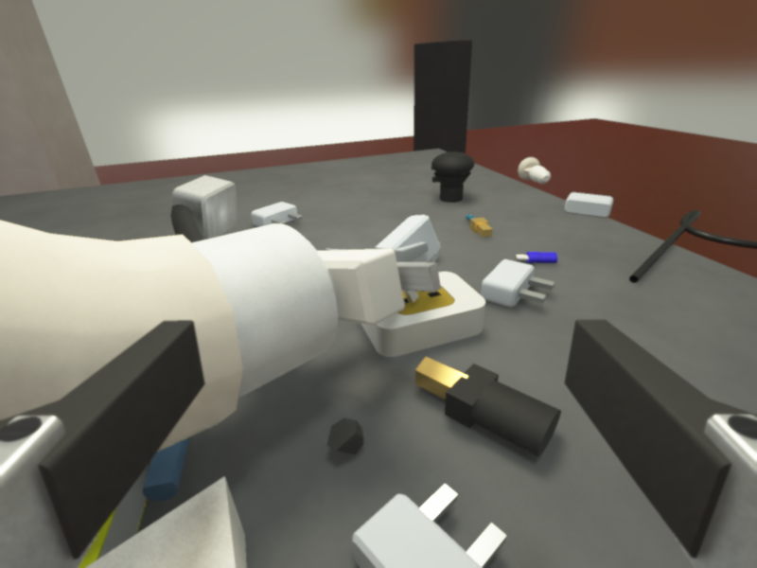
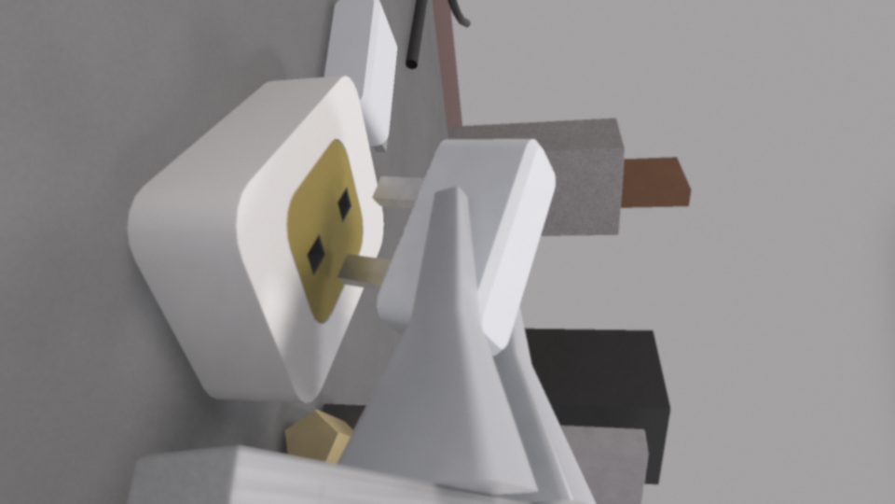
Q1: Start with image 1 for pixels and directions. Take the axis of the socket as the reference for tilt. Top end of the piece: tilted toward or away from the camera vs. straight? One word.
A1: toward

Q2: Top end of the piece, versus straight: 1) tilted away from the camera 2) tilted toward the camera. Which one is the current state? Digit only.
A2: 2

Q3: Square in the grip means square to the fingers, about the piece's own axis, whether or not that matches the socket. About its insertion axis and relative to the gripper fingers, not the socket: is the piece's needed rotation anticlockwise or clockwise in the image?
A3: anticlockwise

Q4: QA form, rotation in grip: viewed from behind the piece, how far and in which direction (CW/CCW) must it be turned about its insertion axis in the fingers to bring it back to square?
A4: 3° CCW

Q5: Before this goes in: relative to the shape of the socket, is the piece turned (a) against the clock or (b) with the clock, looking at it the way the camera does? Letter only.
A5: a

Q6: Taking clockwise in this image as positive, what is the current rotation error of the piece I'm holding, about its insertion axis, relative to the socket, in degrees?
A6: -27°

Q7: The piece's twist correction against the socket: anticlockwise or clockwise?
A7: The twist correction is clockwise.

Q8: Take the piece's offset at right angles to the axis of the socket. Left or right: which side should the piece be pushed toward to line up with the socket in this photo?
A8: left

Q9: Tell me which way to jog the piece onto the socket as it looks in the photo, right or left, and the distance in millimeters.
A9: Left, 3 millimeters

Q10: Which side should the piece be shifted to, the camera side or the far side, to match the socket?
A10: The far side, 1 mm.

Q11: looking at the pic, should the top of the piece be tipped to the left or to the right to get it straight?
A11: right

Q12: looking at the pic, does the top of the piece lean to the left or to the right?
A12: left
